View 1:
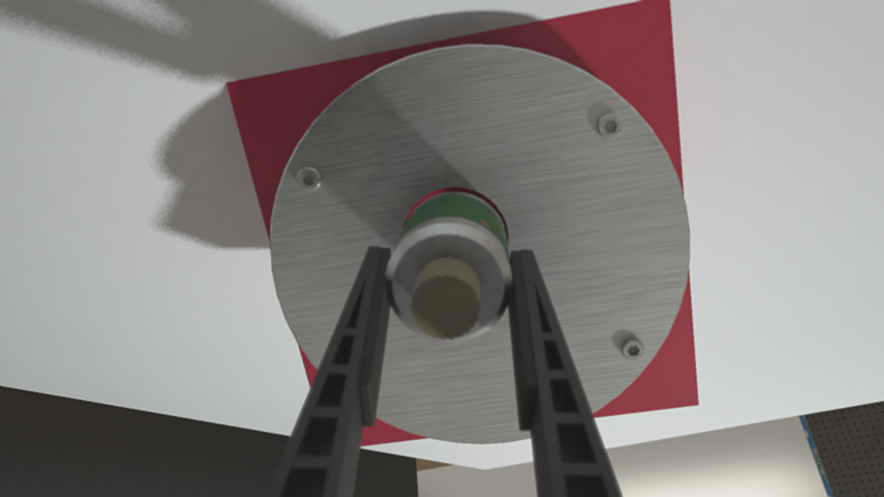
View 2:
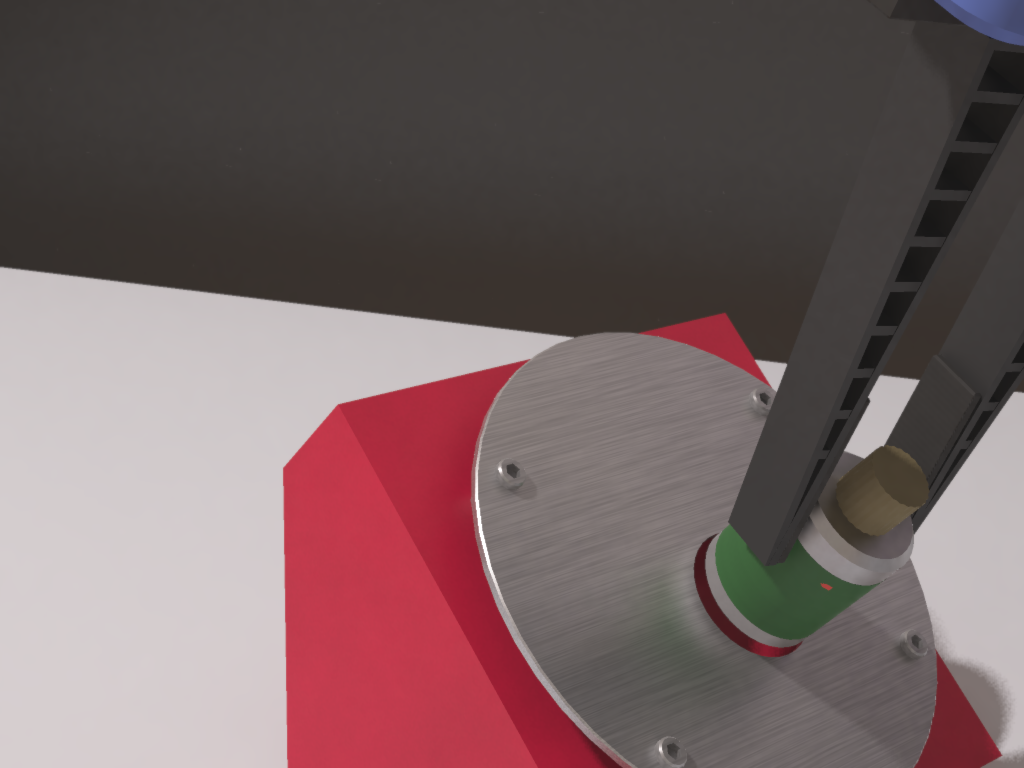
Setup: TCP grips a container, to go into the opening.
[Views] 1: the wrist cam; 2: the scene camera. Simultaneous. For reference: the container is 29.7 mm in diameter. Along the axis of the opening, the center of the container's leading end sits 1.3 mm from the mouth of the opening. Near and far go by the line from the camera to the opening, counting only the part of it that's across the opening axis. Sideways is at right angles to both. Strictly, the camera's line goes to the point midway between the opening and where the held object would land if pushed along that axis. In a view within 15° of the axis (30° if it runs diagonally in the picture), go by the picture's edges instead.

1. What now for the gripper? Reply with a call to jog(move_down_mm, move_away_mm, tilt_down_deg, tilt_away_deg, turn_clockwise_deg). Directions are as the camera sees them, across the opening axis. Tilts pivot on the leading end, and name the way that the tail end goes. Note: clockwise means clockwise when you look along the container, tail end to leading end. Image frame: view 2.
jog(0.0, 0.0, 0, 0, 0)
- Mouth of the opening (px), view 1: [455, 239]
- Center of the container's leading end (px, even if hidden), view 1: [454, 240]
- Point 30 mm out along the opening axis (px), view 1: [450, 273]
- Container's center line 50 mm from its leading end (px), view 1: [445, 307]
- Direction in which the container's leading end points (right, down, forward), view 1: [0.06, -0.29, 0.95]
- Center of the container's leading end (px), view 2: [755, 591]
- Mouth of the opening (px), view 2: [751, 593]
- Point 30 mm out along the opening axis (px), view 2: [835, 527]
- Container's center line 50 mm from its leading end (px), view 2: [899, 476]
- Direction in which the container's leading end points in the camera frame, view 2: [-0.51, 0.54, 0.67]
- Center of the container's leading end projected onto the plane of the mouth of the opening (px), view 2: [751, 593]
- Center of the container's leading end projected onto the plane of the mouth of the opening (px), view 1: [455, 239]

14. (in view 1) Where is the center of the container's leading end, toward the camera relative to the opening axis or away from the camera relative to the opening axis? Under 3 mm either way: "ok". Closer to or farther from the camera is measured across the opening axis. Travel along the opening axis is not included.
ok
